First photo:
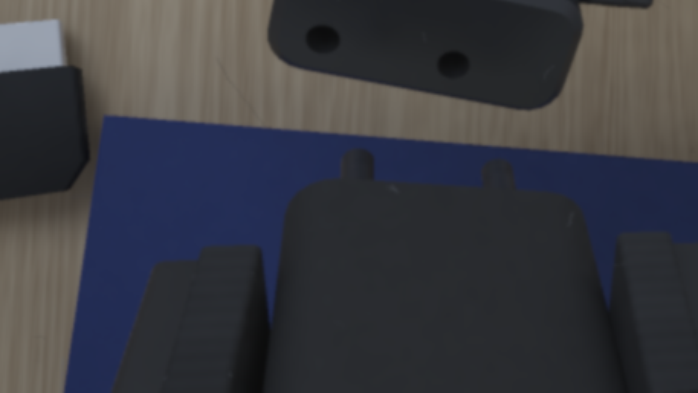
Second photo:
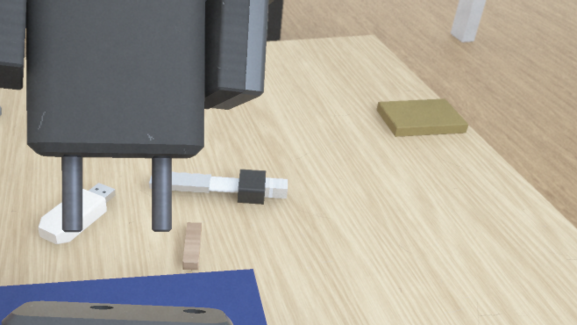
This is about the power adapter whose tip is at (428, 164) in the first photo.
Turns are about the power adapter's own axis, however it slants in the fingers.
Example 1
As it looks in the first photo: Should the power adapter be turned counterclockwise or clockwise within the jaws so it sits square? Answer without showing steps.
Counterclockwise

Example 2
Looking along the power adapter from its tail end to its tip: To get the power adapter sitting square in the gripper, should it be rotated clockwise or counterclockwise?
Counterclockwise

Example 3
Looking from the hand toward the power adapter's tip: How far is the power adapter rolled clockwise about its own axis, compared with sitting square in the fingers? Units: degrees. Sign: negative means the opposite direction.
+8.8

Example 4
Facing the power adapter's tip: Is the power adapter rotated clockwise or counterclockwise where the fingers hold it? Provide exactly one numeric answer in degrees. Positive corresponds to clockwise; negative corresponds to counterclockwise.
-8.8
